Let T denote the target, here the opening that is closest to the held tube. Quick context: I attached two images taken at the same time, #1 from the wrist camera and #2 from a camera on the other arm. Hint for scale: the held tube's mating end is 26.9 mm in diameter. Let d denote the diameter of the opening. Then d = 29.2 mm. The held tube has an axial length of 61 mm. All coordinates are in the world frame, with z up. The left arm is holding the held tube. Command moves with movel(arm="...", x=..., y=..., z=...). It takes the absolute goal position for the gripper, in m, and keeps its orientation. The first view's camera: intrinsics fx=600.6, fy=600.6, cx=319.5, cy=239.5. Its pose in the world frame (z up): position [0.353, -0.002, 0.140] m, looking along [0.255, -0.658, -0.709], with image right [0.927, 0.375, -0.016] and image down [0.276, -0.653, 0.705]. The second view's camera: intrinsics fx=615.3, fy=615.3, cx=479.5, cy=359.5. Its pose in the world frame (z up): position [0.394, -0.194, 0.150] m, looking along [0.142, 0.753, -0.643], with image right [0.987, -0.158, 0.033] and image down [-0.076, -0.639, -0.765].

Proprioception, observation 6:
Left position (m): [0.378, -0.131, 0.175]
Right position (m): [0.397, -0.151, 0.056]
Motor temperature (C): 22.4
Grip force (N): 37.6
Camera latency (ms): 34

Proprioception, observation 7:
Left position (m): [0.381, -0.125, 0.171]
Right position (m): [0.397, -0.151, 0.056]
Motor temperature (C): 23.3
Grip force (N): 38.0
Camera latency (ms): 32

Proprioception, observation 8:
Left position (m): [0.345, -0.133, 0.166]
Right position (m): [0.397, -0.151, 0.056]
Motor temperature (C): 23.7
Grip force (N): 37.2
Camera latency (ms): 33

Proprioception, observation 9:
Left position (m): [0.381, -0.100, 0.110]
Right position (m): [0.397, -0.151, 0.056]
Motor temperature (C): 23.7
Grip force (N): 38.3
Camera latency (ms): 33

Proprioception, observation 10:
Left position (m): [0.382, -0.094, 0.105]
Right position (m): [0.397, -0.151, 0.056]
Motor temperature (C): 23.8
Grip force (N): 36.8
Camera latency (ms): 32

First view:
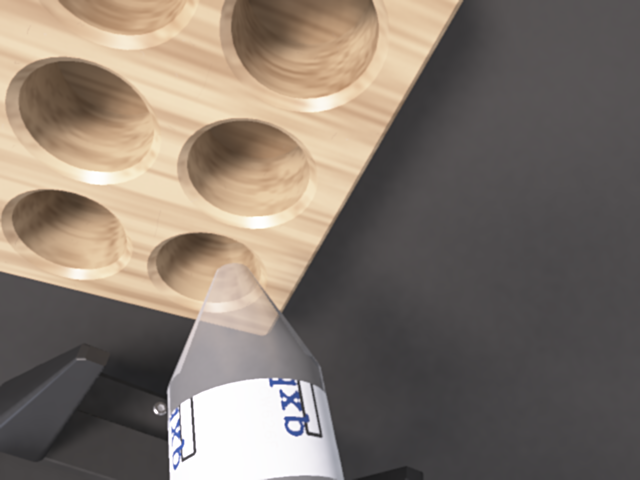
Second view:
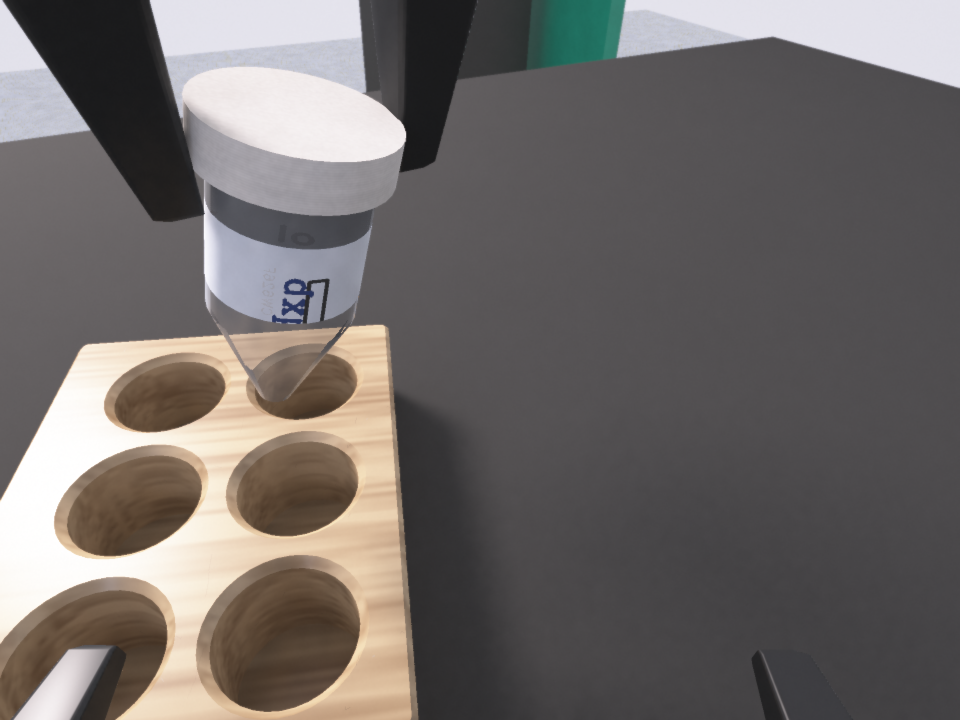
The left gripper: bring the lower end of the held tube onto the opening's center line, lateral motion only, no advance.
movel(arm="left", x=0.382, y=-0.094, z=0.105)
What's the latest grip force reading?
36.8 N
